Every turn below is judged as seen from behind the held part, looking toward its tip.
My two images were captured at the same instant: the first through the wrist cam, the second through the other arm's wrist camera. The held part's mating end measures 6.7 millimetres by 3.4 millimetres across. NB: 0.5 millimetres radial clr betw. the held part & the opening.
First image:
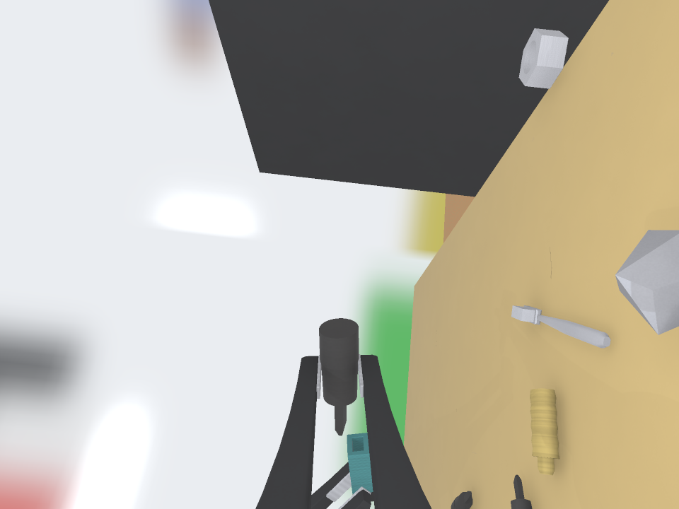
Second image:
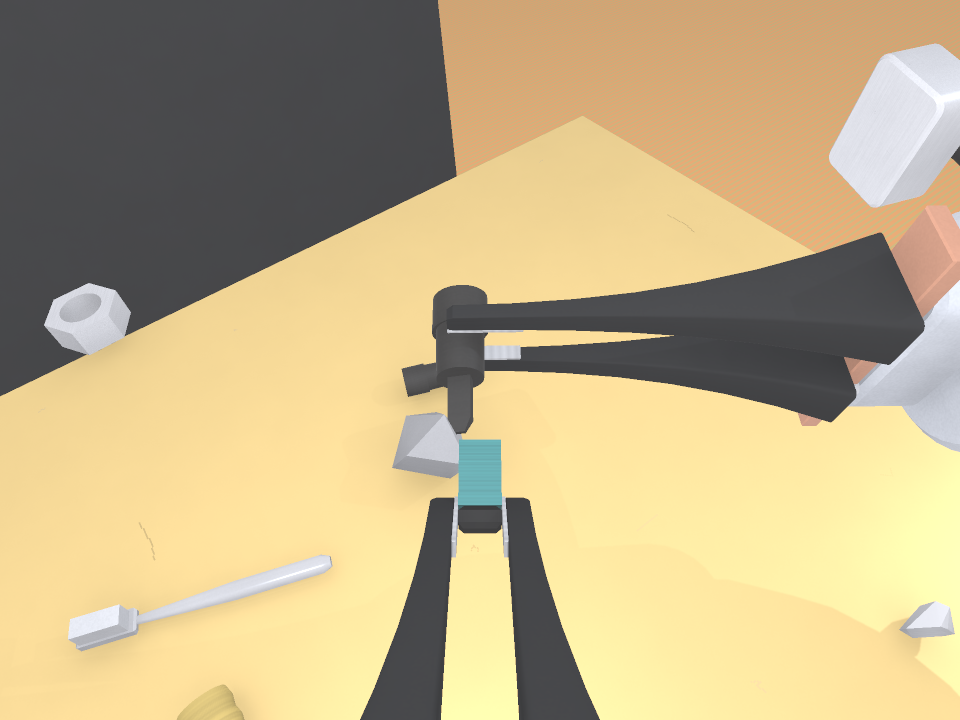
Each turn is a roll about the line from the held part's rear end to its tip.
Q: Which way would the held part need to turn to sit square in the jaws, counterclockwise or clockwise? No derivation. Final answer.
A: Counterclockwise
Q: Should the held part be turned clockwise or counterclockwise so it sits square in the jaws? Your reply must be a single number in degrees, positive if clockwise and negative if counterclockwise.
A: -12
